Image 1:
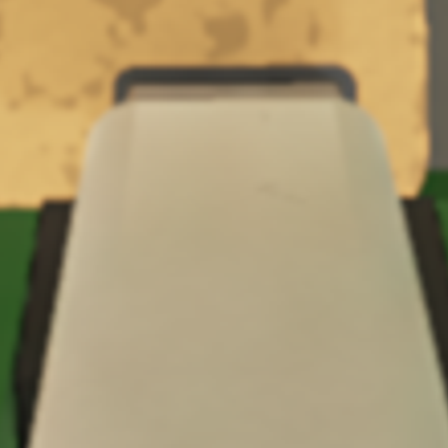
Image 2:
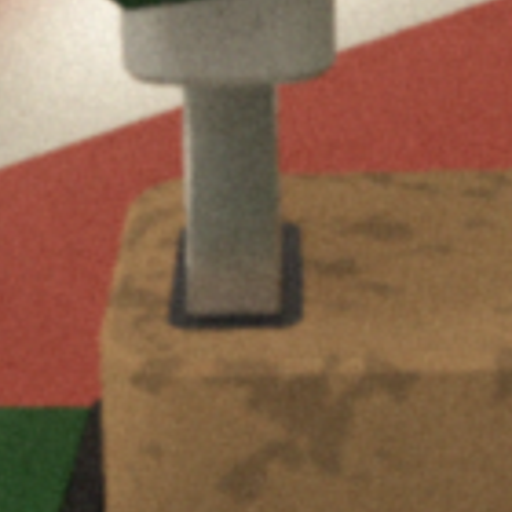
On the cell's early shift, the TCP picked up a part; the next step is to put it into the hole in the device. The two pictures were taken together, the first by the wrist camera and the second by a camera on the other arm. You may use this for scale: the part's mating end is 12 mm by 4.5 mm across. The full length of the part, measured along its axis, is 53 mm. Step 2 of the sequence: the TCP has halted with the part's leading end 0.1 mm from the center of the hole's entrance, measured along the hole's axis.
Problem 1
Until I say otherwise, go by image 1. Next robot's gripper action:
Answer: It's lined up and straight, so guide it straight in.
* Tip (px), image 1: (235, 122)
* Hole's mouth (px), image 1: (235, 121)
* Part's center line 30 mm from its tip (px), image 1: (240, 337)
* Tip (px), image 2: (238, 269)
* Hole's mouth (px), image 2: (238, 272)
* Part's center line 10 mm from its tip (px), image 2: (233, 82)
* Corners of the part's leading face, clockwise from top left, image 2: (199, 228), (282, 226), (281, 316), (188, 318)
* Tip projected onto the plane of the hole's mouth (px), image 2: (238, 272)
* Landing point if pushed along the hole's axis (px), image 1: (235, 121)
